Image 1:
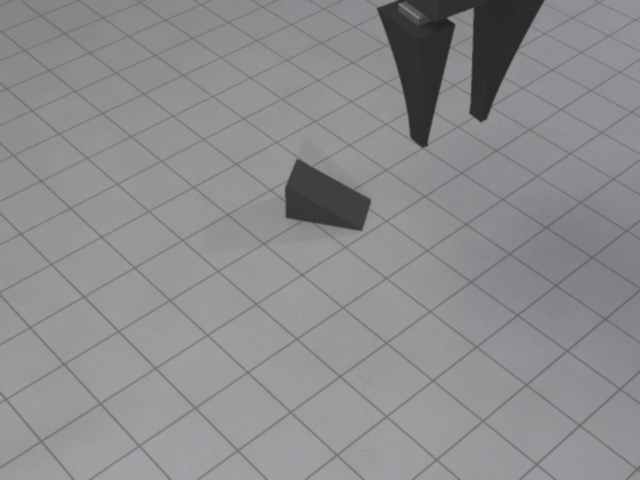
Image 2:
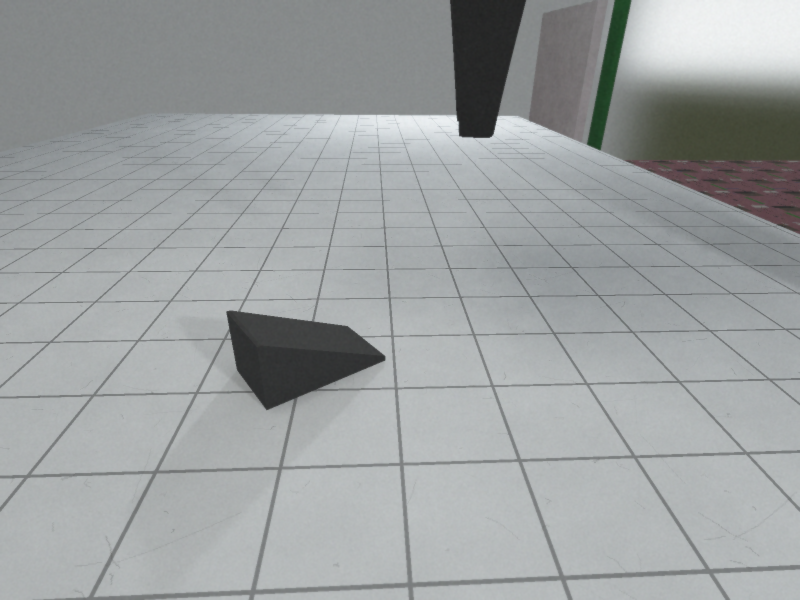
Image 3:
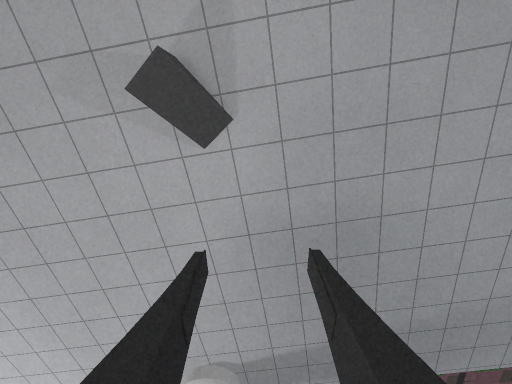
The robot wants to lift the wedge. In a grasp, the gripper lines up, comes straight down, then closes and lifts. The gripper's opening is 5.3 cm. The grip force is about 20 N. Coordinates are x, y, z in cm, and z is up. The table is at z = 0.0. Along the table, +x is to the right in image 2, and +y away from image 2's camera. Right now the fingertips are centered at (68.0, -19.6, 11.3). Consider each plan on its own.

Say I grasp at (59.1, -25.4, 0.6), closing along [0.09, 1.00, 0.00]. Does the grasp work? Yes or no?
No

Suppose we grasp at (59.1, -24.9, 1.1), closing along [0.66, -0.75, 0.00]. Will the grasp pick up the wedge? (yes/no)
yes

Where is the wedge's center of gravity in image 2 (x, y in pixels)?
(293, 352)

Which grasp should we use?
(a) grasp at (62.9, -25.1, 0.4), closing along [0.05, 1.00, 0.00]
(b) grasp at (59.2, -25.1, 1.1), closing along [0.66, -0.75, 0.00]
(b)

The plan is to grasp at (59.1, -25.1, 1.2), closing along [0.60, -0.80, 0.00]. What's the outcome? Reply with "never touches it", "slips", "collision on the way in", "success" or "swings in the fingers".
success

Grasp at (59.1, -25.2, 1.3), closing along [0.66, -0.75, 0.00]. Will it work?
Yes

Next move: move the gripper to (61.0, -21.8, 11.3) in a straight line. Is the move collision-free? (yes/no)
yes
